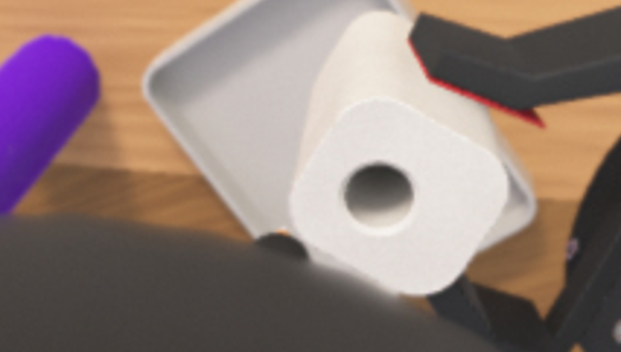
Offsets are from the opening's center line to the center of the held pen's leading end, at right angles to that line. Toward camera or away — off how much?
3.8 mm toward the camera.
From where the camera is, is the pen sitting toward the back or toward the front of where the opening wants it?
front
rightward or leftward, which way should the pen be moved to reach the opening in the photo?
rightward
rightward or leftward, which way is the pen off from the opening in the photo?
leftward
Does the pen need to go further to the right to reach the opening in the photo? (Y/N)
Y
